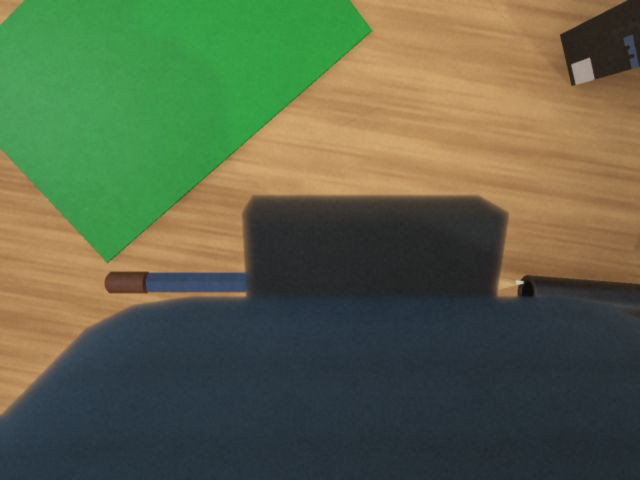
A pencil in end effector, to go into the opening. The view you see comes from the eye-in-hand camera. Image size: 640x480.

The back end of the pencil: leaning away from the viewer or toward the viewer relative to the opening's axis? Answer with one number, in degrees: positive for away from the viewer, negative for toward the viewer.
0
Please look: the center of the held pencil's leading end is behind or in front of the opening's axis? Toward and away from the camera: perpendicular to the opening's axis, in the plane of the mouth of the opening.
In front
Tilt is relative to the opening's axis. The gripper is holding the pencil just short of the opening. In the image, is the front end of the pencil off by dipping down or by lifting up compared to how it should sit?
up
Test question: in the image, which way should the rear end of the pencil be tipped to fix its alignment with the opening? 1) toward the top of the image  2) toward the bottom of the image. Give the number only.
1
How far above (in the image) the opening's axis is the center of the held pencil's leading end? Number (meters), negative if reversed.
0.0035
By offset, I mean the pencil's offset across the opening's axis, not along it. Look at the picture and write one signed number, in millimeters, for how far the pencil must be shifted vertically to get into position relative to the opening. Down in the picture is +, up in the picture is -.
+3.5 mm
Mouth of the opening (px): (525, 293)
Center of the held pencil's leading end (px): (522, 282)
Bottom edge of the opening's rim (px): (525, 305)
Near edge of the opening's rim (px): (532, 293)
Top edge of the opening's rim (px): (526, 280)
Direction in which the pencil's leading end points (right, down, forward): [1.00, 0.00, 0.00]
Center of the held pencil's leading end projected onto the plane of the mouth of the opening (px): (529, 283)
